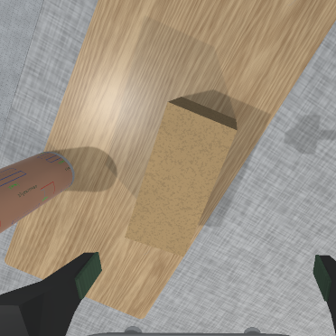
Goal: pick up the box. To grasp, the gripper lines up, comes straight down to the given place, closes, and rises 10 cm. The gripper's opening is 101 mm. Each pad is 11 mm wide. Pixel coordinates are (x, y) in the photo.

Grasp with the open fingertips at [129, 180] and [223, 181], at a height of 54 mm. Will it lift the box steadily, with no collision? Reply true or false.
true
